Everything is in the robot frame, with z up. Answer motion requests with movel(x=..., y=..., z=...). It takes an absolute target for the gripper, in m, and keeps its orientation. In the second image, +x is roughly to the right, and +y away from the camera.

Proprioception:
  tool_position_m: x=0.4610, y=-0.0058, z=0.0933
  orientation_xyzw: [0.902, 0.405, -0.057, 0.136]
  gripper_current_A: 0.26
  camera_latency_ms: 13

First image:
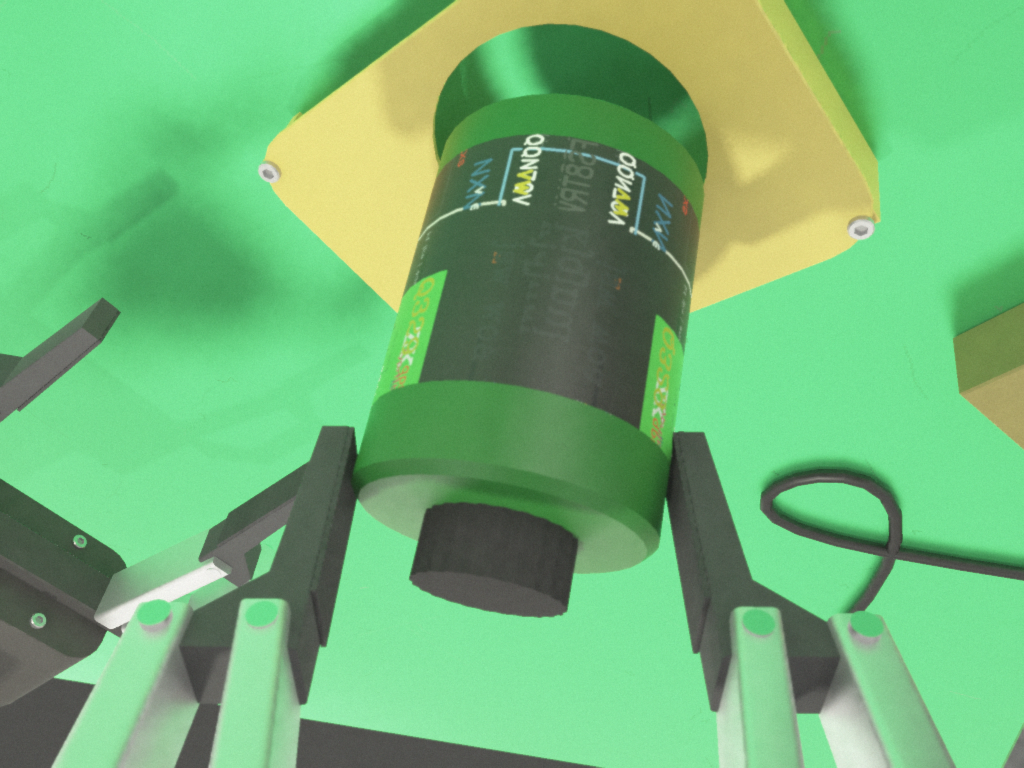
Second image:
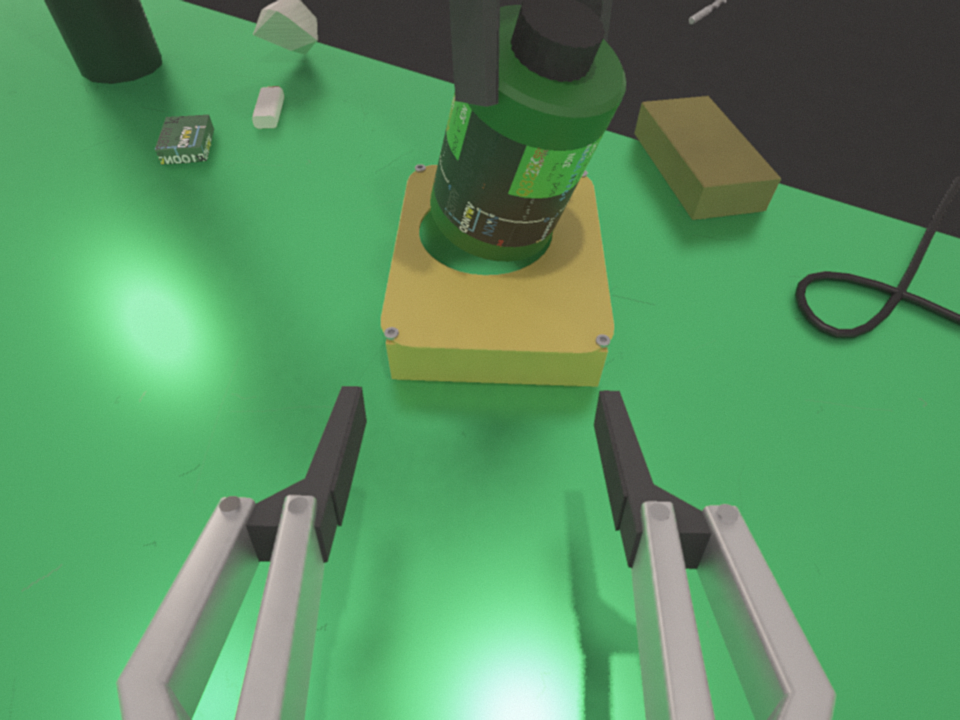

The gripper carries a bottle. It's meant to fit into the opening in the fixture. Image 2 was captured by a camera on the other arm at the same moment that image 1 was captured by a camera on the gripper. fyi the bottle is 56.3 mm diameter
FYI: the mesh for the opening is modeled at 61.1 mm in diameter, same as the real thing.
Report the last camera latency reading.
13 ms

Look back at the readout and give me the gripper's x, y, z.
x=0.4610, y=-0.0058, z=0.0933

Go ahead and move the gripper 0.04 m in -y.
movel(x=0.4610, y=-0.0458, z=0.0933)
